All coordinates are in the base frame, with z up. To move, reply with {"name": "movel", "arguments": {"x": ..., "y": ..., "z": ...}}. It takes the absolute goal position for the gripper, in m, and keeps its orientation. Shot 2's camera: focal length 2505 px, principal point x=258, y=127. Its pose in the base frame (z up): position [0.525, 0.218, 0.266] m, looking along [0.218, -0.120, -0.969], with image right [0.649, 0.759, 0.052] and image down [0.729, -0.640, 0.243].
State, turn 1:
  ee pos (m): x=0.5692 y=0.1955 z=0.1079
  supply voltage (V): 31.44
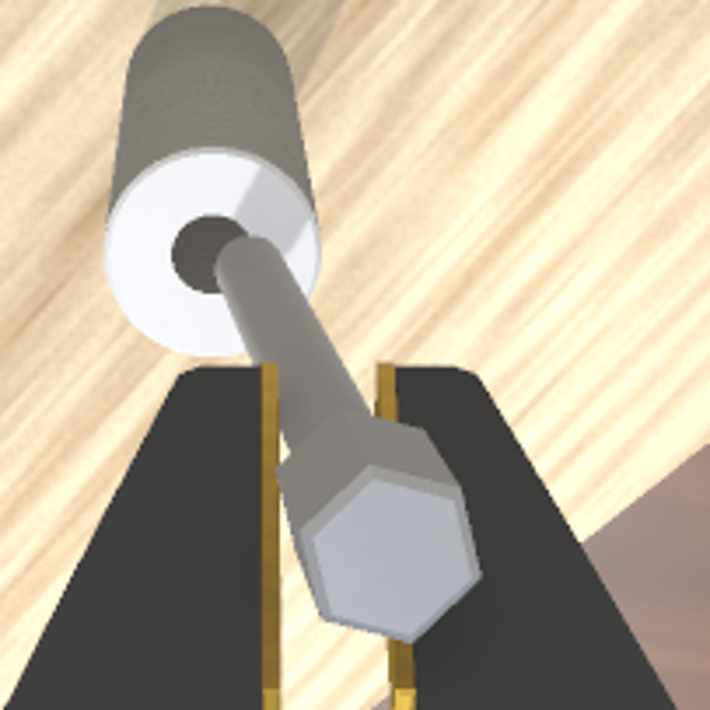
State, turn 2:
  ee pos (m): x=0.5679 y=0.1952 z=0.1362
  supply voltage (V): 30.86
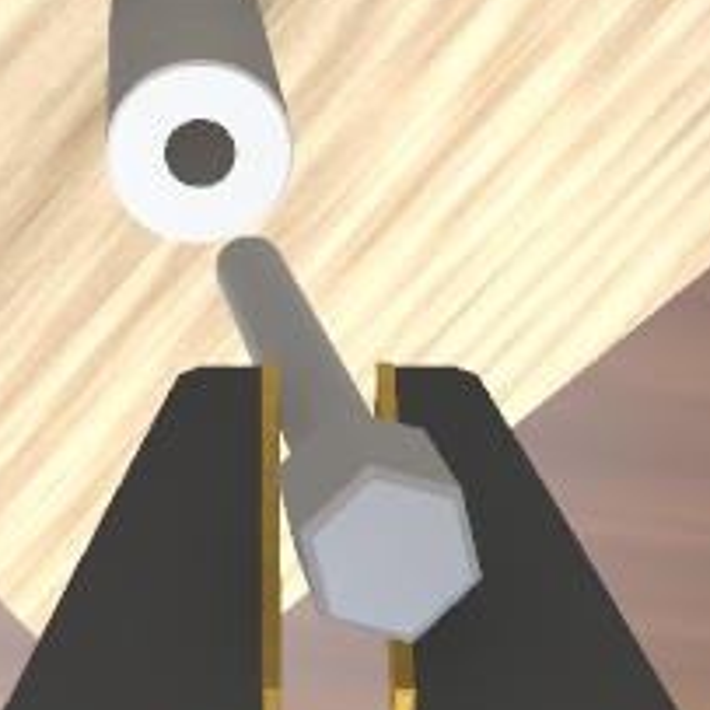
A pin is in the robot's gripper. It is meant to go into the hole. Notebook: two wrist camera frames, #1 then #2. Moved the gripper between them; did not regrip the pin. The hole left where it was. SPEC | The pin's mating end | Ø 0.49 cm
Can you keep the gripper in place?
{"name": "movel", "arguments": {"x": 0.5679, "y": 0.1952, "z": 0.1362}}
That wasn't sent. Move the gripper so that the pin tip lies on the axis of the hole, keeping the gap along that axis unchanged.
{"name": "movel", "arguments": {"x": 0.5659, "y": 0.1935, "z": 0.1362}}
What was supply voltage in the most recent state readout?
30.86 V
